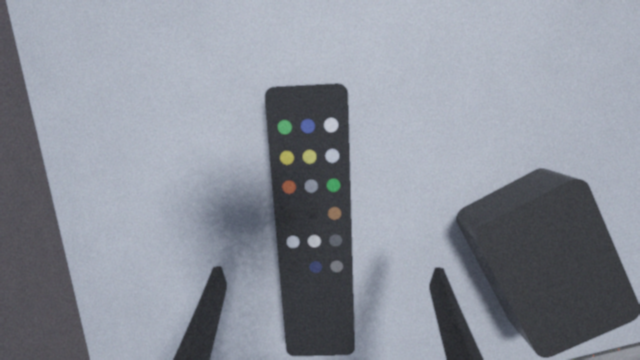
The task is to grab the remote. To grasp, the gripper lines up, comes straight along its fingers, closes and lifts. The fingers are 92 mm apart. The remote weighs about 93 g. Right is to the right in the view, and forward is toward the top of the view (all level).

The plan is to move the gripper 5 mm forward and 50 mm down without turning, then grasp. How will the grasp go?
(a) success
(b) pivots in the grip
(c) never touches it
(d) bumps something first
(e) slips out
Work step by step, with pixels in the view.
Open fingertips: (250, 224) and (406, 224)
Their height above the table: 6 mm
Way in: clear.
The fingers overlap it by 16 mm from their tips.
Width at the pads: 42 mm
Once gripped, the pads press on it head-on.
Weight: about 93 g
Center of mass: (314, 228)
The pads can hold that.
Answer: a

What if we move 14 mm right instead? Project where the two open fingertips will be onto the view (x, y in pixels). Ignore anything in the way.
(255, 275) and (463, 276)

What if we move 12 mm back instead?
(226, 299) and (429, 301)
